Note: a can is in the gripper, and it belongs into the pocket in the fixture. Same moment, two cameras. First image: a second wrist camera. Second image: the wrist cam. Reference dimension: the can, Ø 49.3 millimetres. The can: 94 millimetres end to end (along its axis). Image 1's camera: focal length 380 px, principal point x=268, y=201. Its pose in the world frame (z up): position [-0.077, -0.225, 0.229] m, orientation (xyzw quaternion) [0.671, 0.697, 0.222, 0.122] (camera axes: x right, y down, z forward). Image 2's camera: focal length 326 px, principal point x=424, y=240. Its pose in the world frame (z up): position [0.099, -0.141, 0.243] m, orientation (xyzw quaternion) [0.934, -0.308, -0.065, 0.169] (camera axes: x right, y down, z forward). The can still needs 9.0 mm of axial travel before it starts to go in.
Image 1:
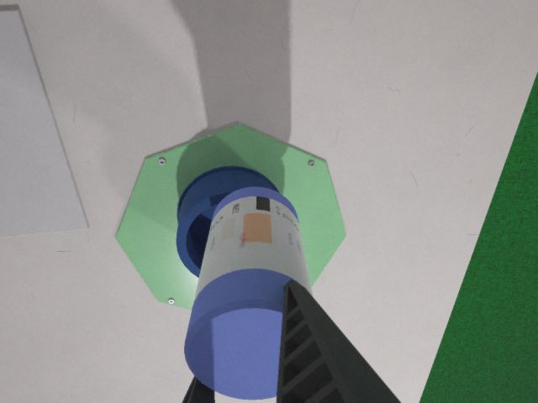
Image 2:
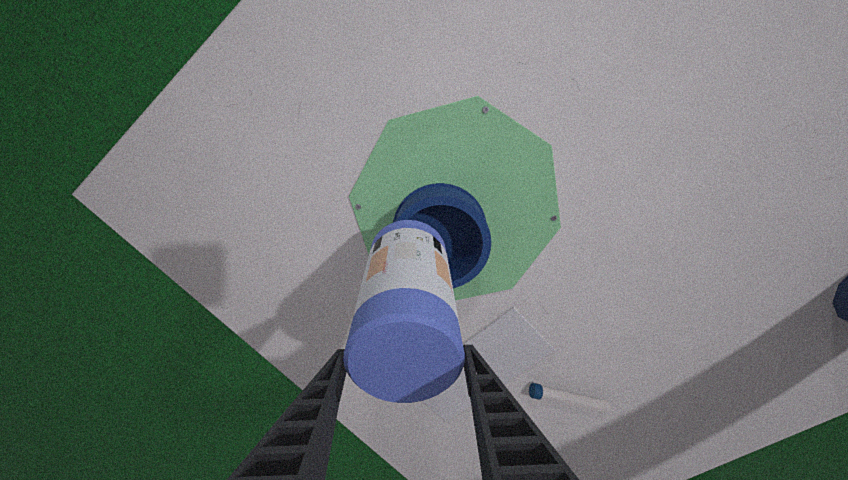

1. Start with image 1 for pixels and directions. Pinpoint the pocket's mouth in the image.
x=233, y=242
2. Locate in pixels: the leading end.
x=255, y=224
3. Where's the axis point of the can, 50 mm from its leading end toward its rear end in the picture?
x=254, y=279
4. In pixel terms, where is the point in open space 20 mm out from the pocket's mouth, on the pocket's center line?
x=235, y=262
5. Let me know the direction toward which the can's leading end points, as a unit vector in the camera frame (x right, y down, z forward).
[-0.03, -0.45, 0.89]
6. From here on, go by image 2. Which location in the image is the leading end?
x=408, y=253
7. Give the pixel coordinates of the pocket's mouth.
x=440, y=245
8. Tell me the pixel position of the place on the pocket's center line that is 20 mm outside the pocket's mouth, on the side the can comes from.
x=441, y=257
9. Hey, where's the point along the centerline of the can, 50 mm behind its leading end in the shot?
x=406, y=299
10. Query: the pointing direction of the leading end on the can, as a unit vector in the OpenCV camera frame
[-0.03, -0.45, 0.89]
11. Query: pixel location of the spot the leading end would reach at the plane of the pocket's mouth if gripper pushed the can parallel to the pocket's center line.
x=409, y=248
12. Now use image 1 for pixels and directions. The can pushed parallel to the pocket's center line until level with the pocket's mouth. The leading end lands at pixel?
x=253, y=216
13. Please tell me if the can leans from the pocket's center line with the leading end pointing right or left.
right
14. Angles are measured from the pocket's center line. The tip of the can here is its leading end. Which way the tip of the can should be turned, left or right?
It should be turned to the left.
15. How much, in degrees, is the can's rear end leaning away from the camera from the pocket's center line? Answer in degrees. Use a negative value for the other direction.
-2
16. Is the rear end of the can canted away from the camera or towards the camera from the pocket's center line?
towards
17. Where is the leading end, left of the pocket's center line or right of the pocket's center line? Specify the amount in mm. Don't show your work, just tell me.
right, 14.0 mm
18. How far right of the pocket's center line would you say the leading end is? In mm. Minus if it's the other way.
14.0
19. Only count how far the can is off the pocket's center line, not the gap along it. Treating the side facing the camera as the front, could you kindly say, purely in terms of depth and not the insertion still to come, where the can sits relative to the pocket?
In front of it
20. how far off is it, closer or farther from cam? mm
closer, 16.5 mm
